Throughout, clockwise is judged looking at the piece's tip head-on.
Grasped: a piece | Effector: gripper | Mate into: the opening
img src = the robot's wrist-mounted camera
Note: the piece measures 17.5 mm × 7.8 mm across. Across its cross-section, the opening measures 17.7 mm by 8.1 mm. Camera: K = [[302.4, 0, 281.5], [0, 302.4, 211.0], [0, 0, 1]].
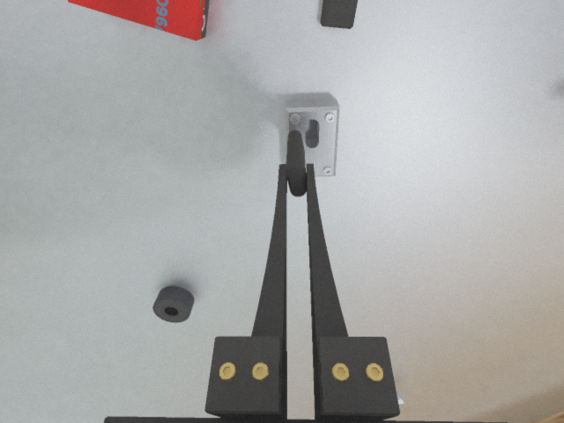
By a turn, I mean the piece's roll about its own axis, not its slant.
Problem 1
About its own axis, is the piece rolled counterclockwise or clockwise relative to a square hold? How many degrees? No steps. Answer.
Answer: clockwise, 10°
